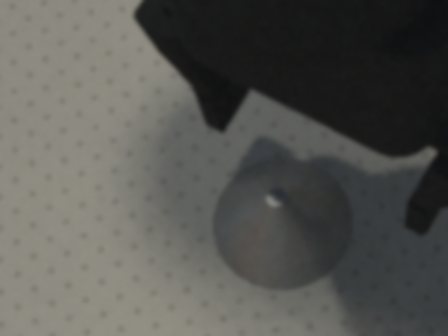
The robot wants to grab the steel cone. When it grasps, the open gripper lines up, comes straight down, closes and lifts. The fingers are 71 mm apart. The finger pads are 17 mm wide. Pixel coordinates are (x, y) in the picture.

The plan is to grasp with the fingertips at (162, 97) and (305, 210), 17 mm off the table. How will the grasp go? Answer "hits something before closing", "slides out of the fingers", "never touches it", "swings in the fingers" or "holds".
hits something before closing
